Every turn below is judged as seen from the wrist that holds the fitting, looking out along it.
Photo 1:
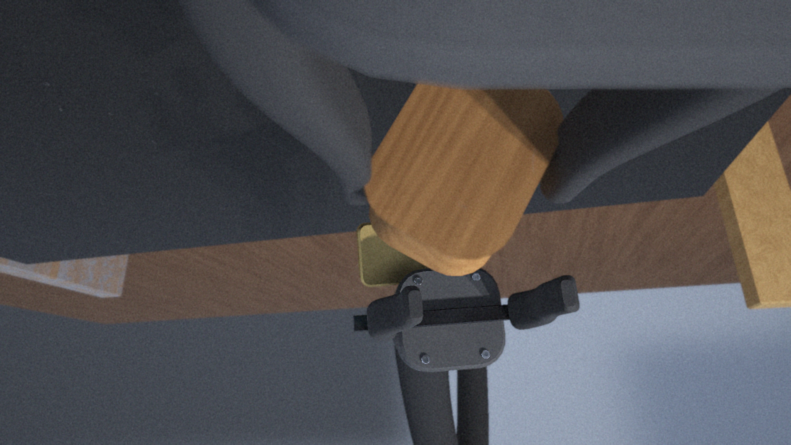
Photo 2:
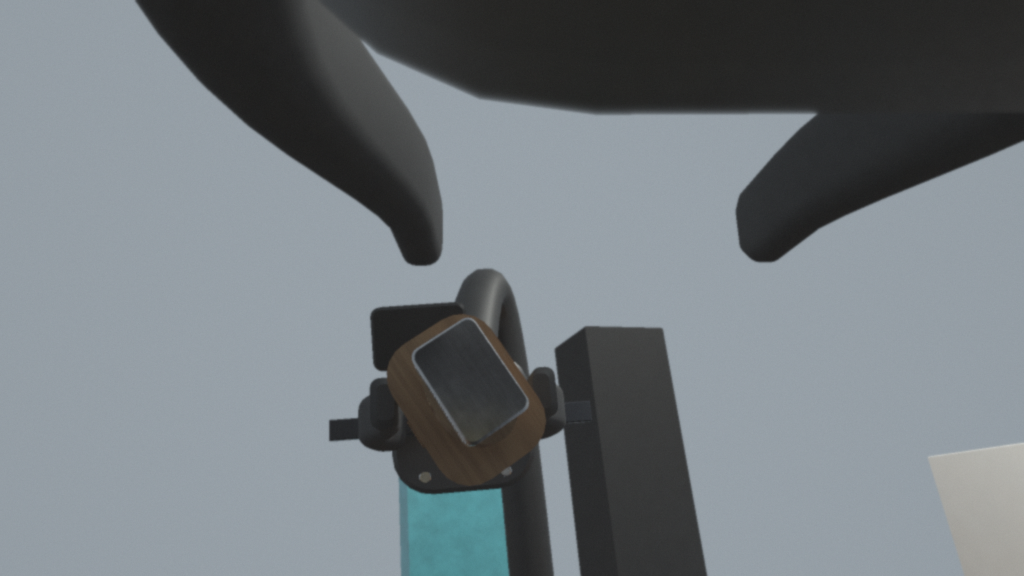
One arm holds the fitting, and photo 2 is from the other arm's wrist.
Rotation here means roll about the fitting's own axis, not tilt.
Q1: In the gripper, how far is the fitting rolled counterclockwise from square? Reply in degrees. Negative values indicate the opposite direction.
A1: -30
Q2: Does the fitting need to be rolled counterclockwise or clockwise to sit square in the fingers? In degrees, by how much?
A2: 30° counterclockwise
